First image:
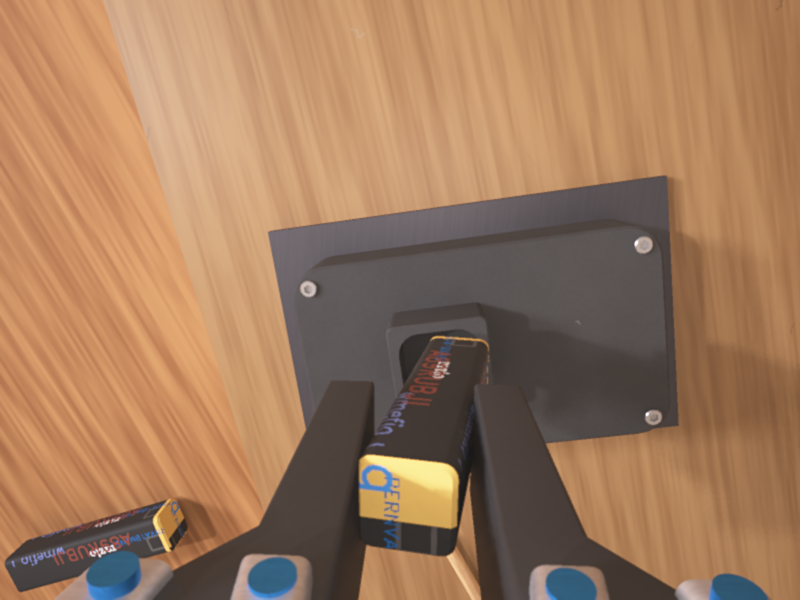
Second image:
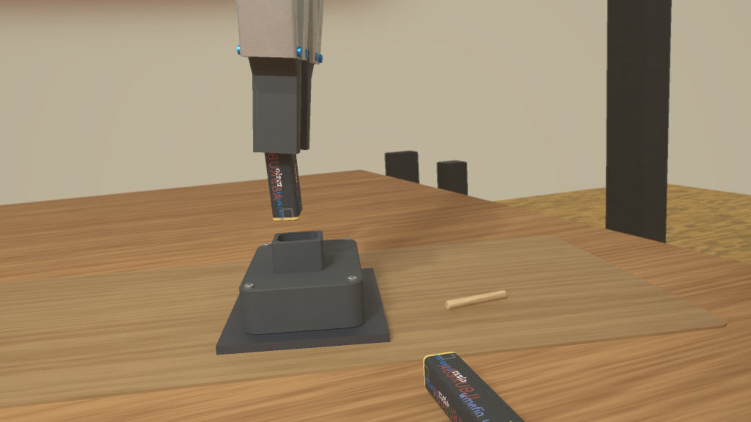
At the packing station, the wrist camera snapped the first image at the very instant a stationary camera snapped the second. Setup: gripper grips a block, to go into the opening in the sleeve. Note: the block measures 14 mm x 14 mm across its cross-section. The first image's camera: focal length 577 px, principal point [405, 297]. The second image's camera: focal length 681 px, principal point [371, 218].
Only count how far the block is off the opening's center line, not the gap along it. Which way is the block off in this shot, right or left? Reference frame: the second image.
It's off to the left.
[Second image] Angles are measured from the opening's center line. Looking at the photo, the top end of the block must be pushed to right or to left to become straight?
right
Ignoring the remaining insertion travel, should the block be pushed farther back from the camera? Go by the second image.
No.
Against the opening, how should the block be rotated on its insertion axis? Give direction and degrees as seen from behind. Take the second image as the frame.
Anticlockwise 9°
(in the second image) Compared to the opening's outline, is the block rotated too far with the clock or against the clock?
with
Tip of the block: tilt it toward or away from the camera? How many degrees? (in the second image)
Toward, 9°
